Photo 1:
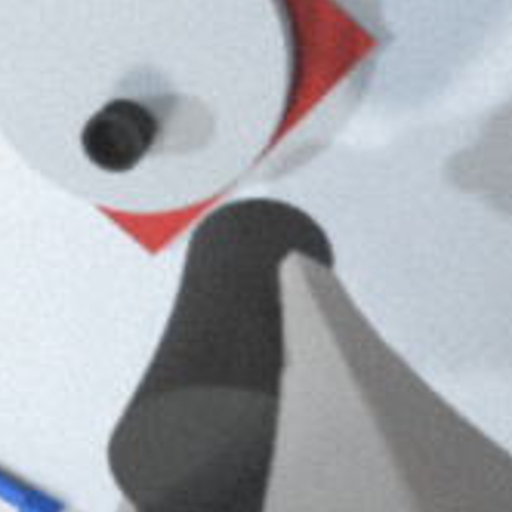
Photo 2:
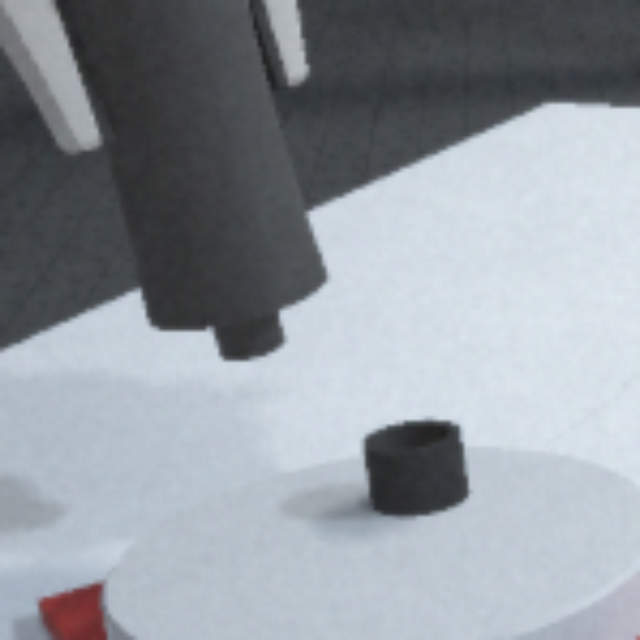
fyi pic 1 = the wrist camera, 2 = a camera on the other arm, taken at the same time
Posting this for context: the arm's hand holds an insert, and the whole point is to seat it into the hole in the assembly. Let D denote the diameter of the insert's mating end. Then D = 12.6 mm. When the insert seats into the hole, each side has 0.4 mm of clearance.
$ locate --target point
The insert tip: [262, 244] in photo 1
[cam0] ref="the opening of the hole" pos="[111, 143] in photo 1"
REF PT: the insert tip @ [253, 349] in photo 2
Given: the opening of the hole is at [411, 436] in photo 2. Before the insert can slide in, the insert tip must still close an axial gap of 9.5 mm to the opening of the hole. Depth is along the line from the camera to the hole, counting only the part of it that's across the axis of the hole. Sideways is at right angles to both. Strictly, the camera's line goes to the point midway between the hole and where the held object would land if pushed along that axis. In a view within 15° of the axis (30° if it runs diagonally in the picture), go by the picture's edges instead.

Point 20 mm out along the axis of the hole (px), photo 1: [83, 175]
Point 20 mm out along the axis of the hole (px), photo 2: [395, 324]
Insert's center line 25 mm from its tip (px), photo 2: [216, 222]
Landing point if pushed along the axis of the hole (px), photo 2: [261, 397]
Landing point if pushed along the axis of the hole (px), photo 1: [267, 225]

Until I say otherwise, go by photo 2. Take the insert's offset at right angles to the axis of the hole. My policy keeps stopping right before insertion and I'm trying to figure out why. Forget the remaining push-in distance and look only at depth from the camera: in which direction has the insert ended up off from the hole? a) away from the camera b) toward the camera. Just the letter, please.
a

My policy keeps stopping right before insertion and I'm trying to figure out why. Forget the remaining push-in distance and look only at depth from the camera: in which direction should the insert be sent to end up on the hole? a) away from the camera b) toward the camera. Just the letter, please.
b

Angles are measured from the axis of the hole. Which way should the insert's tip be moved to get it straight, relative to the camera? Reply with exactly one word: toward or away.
toward

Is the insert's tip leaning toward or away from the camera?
It's leaning away from the camera.

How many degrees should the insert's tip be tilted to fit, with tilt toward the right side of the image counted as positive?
-5.8°

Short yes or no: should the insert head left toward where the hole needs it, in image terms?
No

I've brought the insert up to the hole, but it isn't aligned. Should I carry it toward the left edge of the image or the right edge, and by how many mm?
The right edge, 25.4 mm

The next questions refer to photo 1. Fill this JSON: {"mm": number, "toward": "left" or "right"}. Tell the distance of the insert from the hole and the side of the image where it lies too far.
{"mm": 45.0, "toward": "right"}

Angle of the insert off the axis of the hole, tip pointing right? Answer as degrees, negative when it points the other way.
-1.1
